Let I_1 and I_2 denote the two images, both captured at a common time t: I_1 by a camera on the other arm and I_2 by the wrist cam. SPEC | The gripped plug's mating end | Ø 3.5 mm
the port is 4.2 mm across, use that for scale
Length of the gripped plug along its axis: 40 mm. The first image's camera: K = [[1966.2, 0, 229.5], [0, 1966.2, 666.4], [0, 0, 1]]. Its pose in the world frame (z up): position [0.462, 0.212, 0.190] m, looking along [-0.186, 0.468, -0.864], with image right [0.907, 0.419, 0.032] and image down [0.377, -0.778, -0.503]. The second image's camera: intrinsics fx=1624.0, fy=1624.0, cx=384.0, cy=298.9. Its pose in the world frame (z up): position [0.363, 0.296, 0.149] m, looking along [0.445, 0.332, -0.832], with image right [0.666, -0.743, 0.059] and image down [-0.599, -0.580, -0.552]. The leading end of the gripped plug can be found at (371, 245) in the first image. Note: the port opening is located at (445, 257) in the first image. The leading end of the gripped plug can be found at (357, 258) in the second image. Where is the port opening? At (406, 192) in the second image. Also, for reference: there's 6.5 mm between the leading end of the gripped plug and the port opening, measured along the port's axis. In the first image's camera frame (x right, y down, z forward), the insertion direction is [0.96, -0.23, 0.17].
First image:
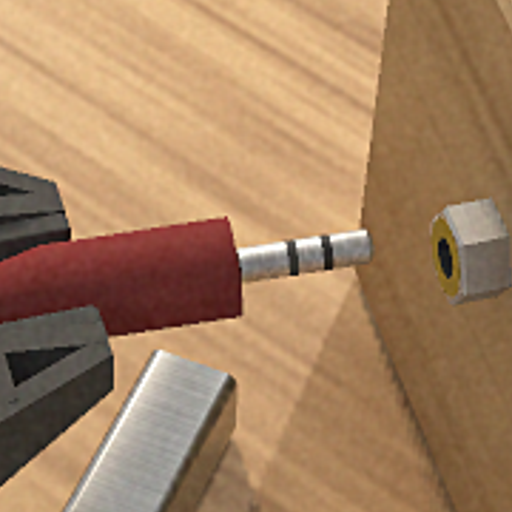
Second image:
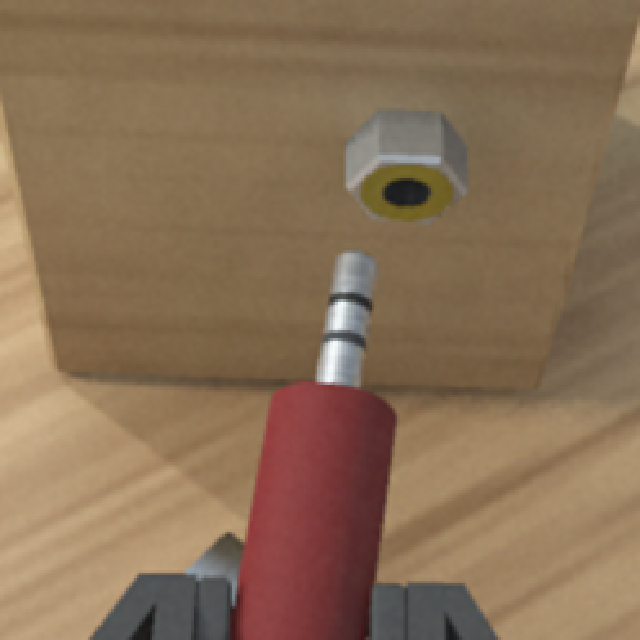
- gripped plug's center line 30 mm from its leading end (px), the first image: (75, 291)
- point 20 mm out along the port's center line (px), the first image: (253, 297)
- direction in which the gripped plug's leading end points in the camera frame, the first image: [0.98, -0.17, 0.06]
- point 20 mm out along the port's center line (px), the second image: (405, 401)
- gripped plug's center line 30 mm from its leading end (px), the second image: (302, 610)
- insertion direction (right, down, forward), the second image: [0.01, -0.83, 0.55]
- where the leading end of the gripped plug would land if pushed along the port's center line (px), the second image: (359, 195)
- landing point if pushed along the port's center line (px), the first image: (432, 233)
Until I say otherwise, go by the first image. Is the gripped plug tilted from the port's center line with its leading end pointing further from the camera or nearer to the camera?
nearer
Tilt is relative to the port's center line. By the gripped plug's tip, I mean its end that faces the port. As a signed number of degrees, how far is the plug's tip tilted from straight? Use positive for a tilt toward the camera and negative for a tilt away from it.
+7°
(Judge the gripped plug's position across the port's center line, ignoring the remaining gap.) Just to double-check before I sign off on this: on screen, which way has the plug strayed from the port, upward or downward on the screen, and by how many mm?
Upward, 2.6 mm
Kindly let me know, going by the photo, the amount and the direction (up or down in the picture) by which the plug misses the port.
Up, 2.6 mm
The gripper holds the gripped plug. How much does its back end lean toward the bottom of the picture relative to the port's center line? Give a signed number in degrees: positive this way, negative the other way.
-3
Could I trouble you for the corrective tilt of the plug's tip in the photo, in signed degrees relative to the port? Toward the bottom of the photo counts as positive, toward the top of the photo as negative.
-3°
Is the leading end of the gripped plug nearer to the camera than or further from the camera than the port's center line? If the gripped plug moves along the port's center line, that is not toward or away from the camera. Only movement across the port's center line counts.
further
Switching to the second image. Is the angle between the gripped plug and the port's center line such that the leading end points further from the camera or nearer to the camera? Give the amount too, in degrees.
nearer, 3°
